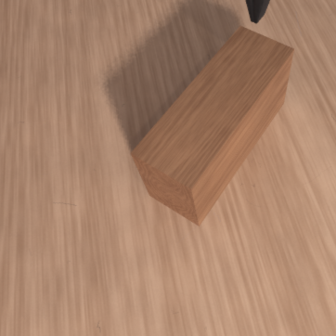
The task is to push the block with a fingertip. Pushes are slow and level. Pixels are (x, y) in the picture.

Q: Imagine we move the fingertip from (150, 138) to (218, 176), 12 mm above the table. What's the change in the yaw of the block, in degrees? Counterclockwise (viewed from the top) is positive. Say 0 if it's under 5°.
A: 41

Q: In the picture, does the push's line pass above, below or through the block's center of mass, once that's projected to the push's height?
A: Below it

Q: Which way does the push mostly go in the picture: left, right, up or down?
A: right
